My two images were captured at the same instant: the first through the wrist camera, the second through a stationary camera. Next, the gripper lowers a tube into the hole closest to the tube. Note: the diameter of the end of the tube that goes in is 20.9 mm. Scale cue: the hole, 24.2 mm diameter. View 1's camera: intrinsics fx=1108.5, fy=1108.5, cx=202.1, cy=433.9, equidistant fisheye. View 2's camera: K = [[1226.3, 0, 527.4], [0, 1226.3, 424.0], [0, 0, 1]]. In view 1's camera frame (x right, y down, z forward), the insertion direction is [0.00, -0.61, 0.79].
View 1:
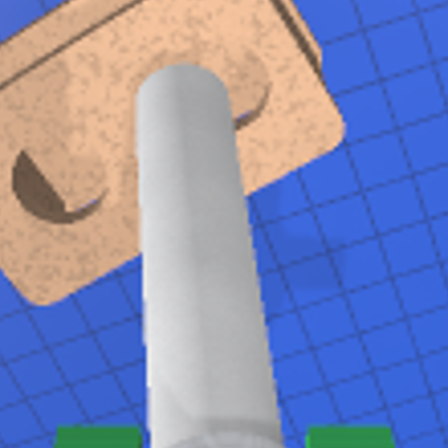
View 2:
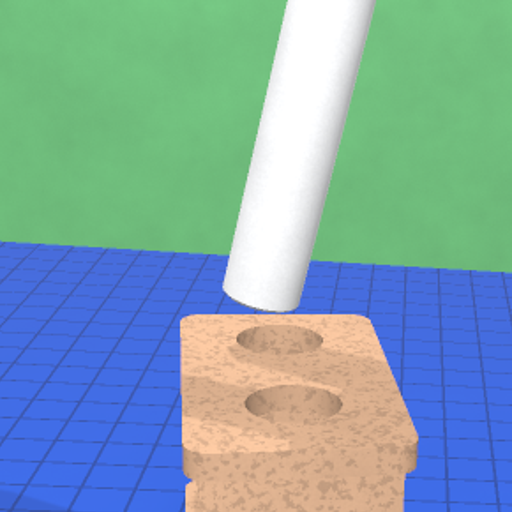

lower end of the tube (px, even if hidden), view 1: [182, 101]
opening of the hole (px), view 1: [218, 87]
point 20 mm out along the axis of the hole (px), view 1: [219, 117]
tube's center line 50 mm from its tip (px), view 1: [196, 242]
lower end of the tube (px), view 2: [260, 298]
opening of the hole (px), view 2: [279, 339]
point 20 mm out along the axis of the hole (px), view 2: [280, 271]
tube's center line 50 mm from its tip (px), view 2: [302, 121]
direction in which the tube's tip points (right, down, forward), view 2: [-0.30, 0.87, 0.38]
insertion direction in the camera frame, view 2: [-0.09, 0.91, 0.41]
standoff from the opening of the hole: 14.3 mm
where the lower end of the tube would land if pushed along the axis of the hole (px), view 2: [260, 347]
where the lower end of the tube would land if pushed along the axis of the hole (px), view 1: [183, 80]
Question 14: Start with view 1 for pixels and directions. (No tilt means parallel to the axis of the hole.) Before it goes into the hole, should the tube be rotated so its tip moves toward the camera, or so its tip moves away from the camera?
It should be rotated so its tip moves away from the camera.
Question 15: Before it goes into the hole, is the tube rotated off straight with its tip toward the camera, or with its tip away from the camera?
It's rotated with its tip toward the camera.
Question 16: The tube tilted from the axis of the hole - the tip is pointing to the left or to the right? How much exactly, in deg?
left, 4°
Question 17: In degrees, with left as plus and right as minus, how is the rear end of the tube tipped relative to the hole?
-4°
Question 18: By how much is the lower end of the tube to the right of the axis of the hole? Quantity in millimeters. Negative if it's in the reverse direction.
-8.4
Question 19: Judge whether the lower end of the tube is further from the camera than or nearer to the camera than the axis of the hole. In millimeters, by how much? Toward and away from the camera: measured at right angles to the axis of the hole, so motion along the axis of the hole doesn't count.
nearer, 1.6 mm
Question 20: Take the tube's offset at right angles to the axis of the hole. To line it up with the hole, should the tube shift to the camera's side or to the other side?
the other side
